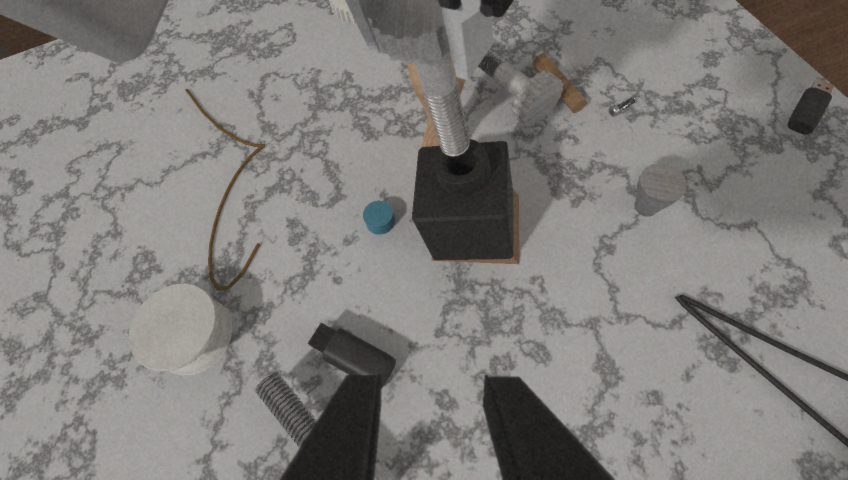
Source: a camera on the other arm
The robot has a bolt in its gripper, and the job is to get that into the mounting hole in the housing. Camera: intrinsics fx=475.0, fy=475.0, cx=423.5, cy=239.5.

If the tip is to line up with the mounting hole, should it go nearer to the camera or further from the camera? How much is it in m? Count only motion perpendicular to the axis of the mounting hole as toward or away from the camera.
0.0052 m nearer
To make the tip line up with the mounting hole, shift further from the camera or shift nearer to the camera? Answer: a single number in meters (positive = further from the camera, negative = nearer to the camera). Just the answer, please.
-0.0052
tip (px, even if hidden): x=455, y=144
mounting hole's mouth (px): x=460, y=160
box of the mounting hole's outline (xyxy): [445, 147, 475, 173]
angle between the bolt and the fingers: 1°
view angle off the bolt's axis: 38°
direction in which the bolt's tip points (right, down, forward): [0.22, 0.43, 0.88]
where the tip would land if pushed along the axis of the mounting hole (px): x=457, y=153
